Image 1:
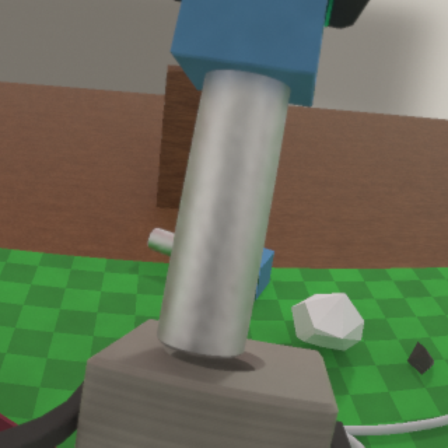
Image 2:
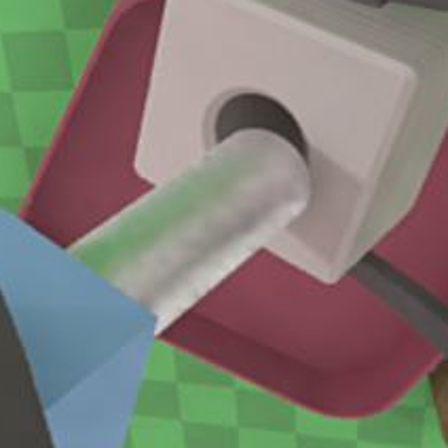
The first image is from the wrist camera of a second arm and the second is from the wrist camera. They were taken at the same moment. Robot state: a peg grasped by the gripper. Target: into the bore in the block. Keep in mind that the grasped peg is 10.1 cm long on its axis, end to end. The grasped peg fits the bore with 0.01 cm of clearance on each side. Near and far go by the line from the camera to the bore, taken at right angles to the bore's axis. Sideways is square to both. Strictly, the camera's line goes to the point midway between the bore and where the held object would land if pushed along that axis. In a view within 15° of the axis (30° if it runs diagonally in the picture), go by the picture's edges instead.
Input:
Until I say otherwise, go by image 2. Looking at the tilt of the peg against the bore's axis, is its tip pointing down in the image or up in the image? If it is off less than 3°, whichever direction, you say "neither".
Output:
neither

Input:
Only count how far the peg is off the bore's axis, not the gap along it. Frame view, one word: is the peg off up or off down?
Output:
down

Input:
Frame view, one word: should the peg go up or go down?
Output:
up
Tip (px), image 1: (199, 346)
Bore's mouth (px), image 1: (214, 355)
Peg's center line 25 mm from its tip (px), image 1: (219, 237)
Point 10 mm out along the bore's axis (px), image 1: (221, 314)
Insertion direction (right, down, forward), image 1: [-0.18, 0.97, -0.19]
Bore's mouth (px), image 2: (253, 143)
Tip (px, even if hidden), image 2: (265, 174)
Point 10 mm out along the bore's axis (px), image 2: (225, 163)
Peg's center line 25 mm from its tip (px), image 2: (192, 229)
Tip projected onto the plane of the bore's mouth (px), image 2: (273, 168)
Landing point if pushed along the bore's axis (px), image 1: (197, 357)

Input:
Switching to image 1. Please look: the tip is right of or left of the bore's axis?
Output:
Left

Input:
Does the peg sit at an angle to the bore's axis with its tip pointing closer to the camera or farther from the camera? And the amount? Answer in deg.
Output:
0°
